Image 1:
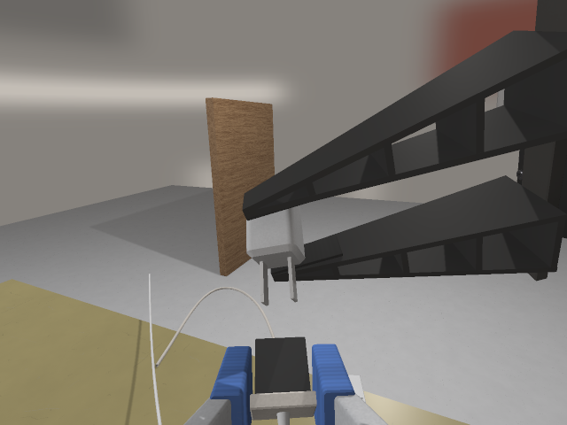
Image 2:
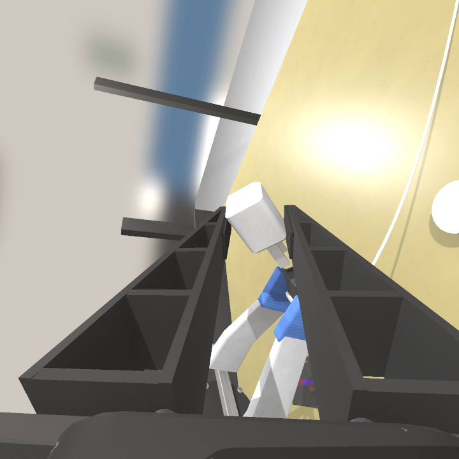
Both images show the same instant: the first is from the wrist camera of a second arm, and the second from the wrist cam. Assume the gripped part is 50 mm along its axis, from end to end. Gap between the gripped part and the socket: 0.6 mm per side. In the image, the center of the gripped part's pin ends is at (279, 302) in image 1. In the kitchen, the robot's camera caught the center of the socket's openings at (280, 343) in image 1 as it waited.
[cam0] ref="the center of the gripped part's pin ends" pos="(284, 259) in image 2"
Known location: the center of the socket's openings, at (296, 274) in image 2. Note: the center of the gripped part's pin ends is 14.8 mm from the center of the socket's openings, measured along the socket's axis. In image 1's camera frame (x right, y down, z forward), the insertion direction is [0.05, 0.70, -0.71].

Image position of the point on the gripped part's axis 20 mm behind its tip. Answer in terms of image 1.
(276, 257)
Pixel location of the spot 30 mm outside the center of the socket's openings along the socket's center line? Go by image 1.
(277, 278)
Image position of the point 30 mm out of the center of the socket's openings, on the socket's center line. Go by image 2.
(287, 234)
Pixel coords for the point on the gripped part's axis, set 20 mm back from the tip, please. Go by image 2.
(268, 235)
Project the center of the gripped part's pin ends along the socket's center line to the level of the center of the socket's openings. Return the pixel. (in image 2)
(288, 278)
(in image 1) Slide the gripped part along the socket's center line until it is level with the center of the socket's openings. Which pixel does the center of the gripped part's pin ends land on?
(281, 337)
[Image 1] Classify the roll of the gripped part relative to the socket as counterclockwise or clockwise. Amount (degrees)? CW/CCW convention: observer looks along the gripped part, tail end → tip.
18° clockwise
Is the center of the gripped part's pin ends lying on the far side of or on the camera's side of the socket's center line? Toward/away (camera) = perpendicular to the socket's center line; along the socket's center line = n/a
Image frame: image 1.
camera's side
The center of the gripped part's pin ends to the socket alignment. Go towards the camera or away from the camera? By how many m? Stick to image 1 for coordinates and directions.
0.0054 m away
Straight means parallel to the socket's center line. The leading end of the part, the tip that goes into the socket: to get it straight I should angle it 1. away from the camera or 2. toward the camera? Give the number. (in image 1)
2
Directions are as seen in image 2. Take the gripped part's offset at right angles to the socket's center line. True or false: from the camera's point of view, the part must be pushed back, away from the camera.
True
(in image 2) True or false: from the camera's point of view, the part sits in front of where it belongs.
True
